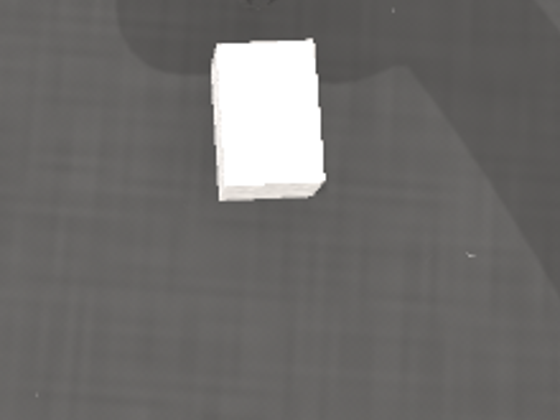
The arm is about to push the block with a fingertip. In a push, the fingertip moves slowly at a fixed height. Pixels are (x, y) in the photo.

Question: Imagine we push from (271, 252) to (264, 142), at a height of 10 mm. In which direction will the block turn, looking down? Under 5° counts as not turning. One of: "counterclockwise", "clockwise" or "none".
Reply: none
